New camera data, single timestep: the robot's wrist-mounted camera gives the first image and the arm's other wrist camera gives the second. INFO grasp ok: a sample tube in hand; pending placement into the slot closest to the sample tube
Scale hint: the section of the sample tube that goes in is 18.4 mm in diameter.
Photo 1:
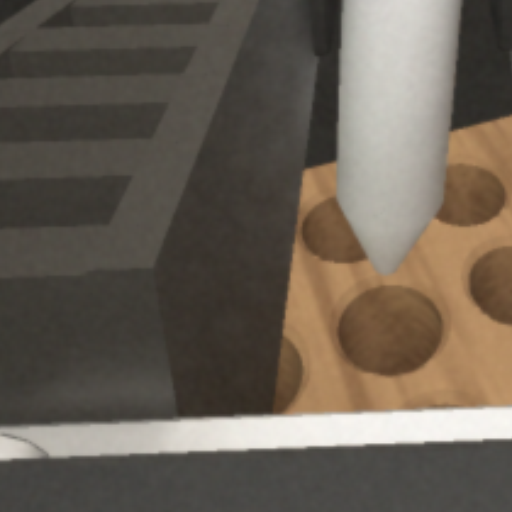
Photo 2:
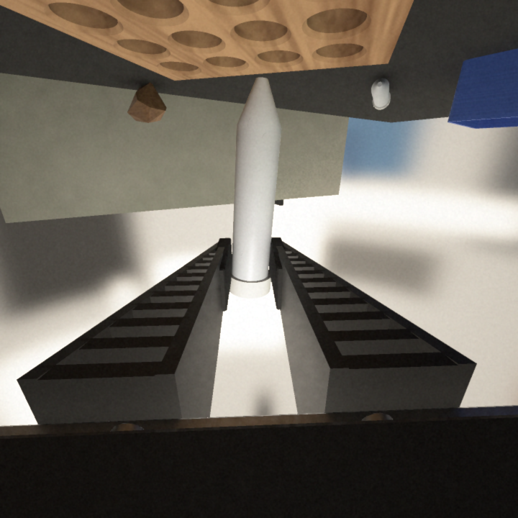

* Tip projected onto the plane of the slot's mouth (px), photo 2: (262, 35)
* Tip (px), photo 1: (385, 264)
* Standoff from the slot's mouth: 13.3 mm
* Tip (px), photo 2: (262, 79)
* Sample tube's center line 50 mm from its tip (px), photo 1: (400, 20)
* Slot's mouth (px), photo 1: (390, 321)
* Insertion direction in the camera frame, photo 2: [0.02, -0.93, -0.37]
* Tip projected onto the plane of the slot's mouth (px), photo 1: (386, 319)
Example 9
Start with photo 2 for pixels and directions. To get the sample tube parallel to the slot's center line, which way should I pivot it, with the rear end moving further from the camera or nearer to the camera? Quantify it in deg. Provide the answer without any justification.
0°
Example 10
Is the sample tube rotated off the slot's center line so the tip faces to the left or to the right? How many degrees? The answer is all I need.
Right, 3°
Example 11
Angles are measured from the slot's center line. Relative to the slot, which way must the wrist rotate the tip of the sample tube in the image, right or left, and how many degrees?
Left, 3 degrees
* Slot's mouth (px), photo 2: (260, 35)
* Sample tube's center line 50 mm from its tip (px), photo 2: (253, 208)
